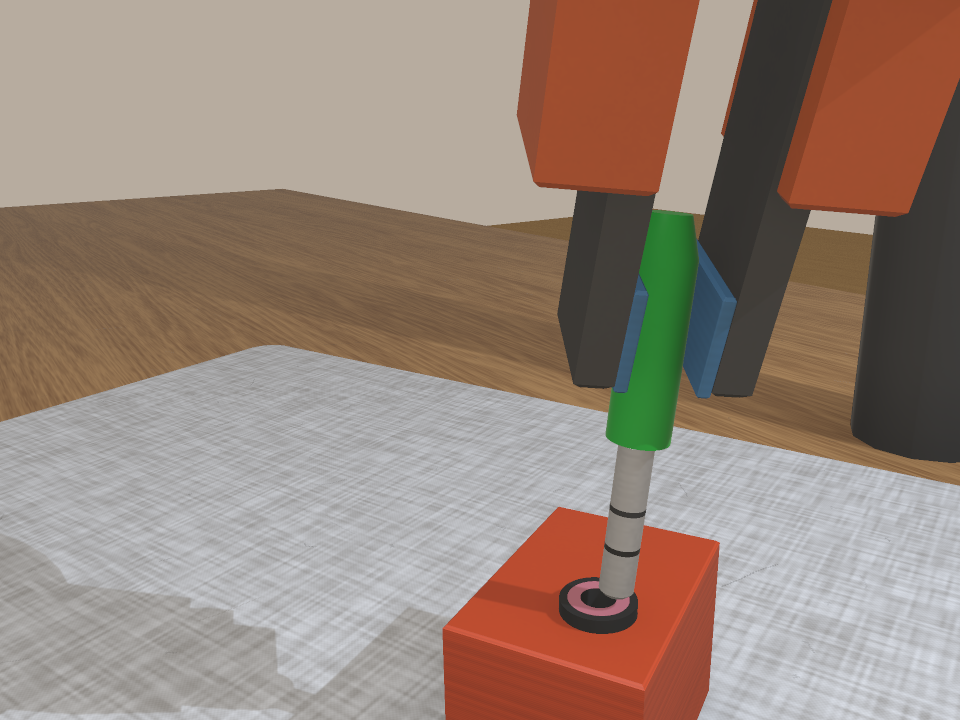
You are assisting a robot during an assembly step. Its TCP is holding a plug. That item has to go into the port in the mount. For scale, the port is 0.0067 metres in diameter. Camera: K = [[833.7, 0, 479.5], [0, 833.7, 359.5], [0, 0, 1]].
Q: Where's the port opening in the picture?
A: (598, 598)
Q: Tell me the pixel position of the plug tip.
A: (615, 592)
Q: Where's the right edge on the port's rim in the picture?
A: (616, 599)
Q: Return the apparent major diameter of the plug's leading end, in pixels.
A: 25 px
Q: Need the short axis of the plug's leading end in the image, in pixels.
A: 12 px
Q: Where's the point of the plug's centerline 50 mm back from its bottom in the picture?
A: (654, 325)
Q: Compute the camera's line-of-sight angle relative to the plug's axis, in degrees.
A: 60 degrees
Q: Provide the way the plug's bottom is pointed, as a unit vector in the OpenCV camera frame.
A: [-0.08, 0.96, 0.27]
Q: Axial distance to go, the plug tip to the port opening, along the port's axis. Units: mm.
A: 2.4 mm
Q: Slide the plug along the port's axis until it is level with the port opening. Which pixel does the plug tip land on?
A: (615, 604)
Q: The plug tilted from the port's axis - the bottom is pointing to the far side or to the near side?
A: near side
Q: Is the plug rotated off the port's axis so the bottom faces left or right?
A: left
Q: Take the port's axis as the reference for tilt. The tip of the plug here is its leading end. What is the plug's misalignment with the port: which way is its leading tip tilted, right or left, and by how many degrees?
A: Left, 6 degrees
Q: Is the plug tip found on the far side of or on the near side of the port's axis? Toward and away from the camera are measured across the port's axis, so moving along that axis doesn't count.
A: near side
